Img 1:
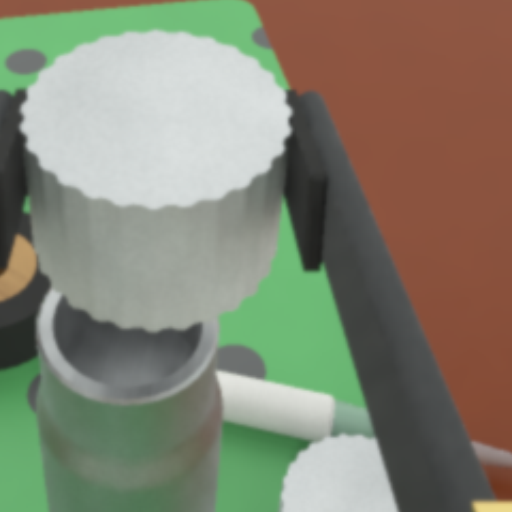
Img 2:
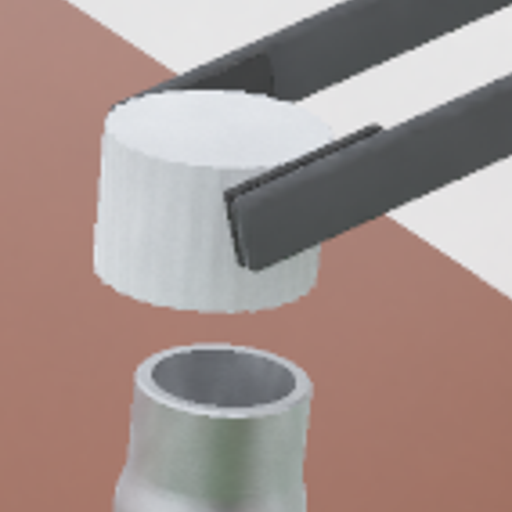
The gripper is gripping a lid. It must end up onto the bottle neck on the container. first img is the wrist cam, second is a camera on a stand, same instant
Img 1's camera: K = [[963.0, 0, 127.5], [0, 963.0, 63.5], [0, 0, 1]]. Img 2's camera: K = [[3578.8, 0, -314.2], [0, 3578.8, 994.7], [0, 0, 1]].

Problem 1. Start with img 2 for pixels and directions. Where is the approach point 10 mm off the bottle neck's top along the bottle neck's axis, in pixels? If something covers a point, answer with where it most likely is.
(229, 319)
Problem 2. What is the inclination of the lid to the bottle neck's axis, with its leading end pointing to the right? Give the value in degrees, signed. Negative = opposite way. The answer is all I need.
0.0
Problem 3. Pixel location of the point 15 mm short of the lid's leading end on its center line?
(213, 179)
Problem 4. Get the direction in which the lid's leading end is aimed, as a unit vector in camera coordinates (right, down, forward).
[-0.01, 0.84, 0.55]
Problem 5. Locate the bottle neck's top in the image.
(223, 377)
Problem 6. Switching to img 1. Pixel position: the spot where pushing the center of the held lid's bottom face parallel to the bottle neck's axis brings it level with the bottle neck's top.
(154, 305)
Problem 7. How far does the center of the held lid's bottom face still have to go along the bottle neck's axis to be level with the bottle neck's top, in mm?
17.3 mm
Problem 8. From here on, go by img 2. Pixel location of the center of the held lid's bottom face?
(204, 269)
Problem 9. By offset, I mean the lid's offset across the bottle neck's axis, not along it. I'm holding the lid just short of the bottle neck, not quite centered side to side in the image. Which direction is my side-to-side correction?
Rightward.
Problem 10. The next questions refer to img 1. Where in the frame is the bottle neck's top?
(127, 320)
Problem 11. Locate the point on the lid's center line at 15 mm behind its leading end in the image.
(155, 156)
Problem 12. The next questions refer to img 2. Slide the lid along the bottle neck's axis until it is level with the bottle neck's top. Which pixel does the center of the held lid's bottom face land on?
(194, 370)
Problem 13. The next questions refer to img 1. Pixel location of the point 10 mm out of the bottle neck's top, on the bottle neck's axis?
(126, 279)
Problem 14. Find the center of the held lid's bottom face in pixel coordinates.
(155, 230)
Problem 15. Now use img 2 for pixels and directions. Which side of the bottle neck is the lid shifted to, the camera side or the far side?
The far side, 2.2 mm.
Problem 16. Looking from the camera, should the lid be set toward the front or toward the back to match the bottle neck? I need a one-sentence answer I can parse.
It should be set toward the front.
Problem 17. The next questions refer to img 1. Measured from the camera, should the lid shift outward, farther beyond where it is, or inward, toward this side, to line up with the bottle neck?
Inward
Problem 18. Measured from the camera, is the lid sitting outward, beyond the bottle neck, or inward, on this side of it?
Outward
